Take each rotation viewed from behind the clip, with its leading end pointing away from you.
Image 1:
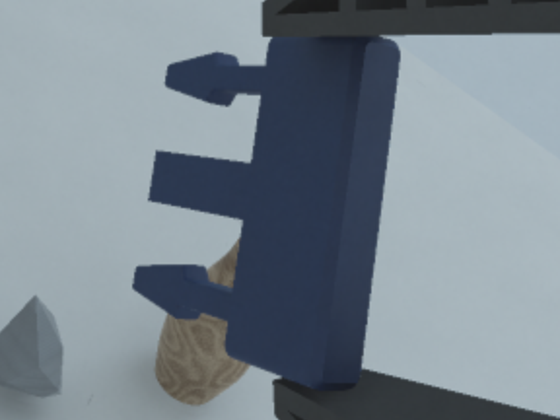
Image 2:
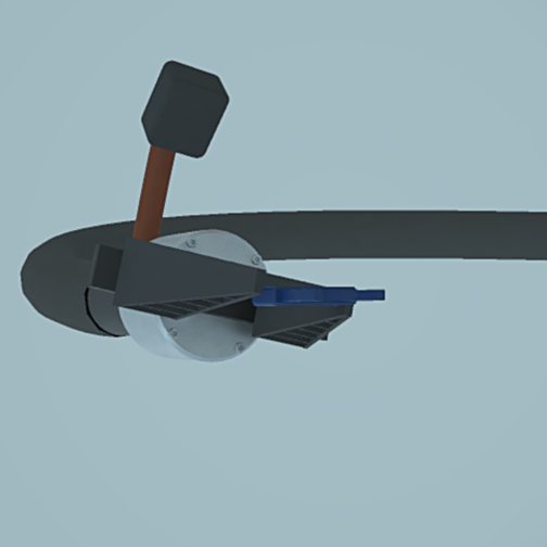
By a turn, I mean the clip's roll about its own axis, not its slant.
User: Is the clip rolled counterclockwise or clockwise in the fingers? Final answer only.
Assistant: Clockwise

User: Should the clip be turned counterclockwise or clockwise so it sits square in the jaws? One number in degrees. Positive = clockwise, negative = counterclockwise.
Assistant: -12.4
